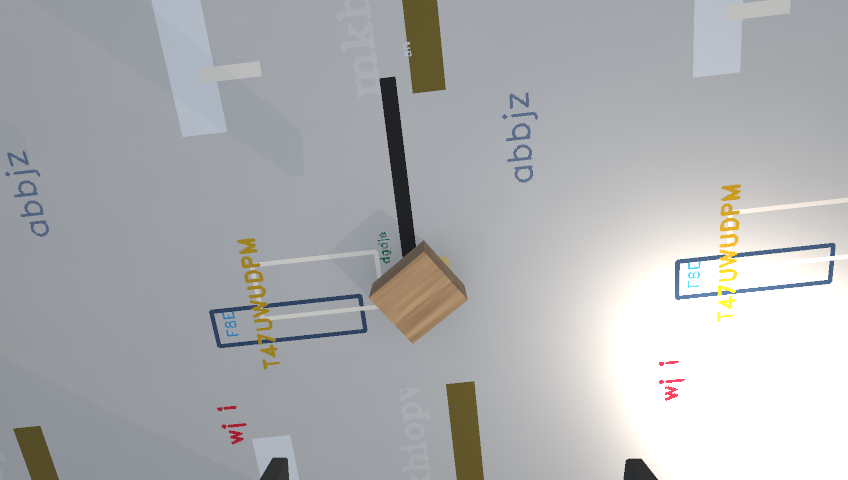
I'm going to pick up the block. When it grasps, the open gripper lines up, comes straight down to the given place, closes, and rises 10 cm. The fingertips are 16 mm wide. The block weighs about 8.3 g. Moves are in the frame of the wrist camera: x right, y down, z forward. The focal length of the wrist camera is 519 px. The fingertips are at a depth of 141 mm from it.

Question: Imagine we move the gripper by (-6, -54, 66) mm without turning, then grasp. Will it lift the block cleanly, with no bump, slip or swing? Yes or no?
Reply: No

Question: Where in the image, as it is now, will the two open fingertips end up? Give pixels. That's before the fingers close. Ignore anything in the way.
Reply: (317, 266) and (546, 267)

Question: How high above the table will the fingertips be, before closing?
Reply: 16 mm

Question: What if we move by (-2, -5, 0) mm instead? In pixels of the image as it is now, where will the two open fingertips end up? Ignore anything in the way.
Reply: (281, 459) and (615, 461)

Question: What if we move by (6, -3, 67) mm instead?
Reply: (347, 393) and (573, 394)

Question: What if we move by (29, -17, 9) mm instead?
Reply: (399, 406) and (712, 408)

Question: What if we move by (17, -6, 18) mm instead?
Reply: (358, 433) and (654, 434)

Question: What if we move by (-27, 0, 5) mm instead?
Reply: (198, 471) and (522, 472)

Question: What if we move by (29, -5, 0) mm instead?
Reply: (394, 459) and (727, 460)
